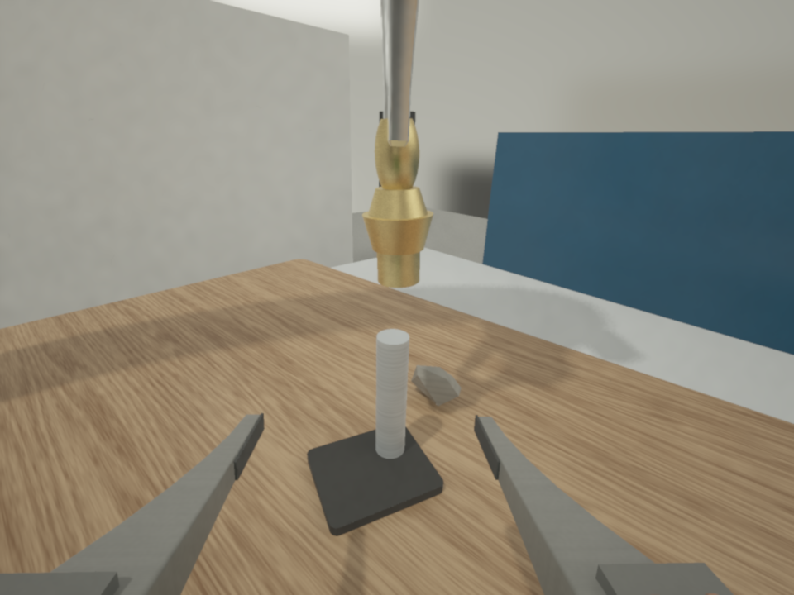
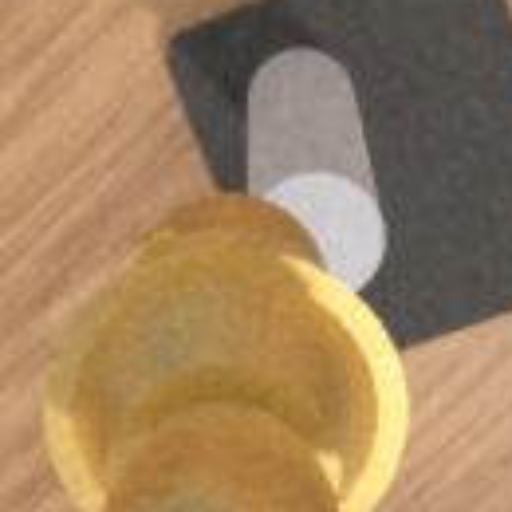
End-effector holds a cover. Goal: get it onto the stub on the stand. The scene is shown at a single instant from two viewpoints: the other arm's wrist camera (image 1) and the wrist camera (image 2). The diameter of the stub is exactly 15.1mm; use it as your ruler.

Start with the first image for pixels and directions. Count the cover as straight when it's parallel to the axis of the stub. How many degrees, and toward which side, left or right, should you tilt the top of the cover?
2 degrees, right
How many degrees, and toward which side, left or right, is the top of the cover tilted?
2 degrees, left
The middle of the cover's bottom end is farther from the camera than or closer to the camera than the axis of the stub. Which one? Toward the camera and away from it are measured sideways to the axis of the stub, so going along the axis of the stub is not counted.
farther
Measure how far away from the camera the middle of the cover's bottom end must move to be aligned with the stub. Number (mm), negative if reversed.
-9.5
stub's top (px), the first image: (393, 336)
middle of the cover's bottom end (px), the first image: (398, 280)
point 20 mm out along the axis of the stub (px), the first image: (394, 296)
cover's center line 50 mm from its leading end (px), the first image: (397, 164)
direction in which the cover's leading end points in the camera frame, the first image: [0.01, 0.92, 0.38]
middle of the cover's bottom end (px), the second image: (229, 285)
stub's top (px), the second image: (315, 239)
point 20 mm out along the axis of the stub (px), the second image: (322, 298)
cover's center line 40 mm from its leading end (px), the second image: (223, 467)
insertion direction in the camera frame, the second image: [0.01, -0.36, 0.93]
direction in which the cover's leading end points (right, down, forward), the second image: [0.01, -0.39, 0.92]
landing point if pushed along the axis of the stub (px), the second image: (231, 216)
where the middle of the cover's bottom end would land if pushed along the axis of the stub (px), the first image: (397, 327)
